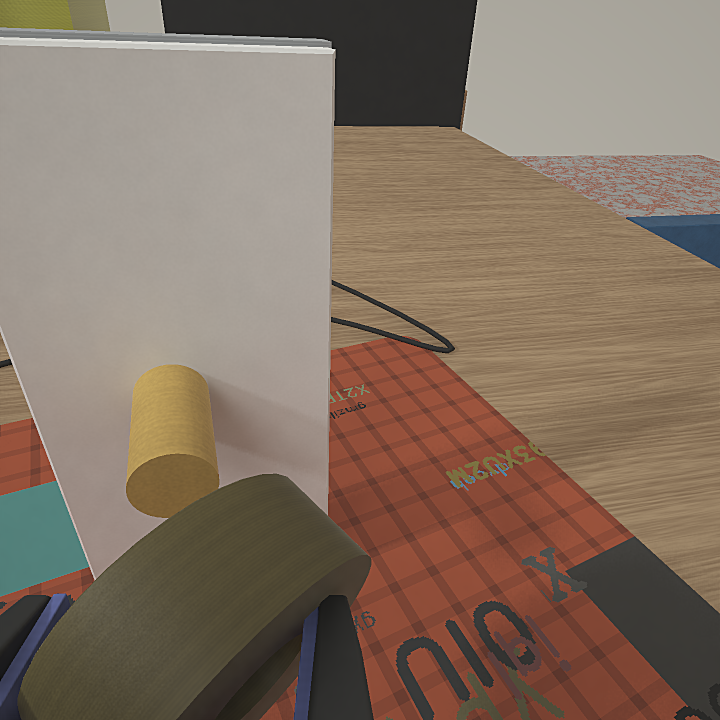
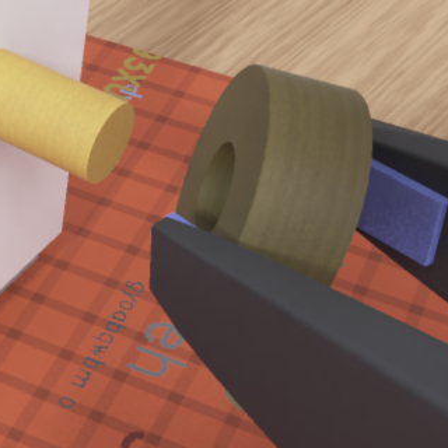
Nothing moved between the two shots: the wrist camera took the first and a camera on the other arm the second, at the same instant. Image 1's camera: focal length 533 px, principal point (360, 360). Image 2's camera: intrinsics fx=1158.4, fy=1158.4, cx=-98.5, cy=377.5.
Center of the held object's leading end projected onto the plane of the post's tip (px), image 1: (179, 488)
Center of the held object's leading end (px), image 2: (214, 191)
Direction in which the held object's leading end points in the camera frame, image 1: [-0.72, -0.56, 0.40]
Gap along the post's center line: 23.8 mm
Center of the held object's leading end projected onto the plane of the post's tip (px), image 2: (112, 144)
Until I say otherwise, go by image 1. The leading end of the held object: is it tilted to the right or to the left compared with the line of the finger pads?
Left
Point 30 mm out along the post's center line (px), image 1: (177, 626)
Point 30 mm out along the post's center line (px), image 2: (240, 203)
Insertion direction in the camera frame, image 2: [-0.77, -0.47, 0.42]
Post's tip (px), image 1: (173, 487)
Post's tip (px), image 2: (110, 144)
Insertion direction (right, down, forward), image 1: [-0.29, -0.54, 0.79]
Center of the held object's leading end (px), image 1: (182, 592)
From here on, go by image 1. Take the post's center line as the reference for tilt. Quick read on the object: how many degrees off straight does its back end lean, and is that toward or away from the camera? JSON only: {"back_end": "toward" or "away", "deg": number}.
{"back_end": "away", "deg": 10}
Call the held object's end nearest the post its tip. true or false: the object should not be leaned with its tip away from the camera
false
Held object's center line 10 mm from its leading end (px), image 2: (261, 203)
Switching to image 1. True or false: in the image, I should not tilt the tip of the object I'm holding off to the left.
True
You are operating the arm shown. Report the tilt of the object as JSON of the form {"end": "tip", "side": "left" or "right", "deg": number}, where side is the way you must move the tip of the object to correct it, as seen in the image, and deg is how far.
{"end": "tip", "side": "right", "deg": 32}
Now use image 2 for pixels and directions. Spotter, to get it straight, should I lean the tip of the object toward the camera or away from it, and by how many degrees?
Away from the camera, 32°
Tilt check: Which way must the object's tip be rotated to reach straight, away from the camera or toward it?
The tip must be rotated 32° away from the camera.
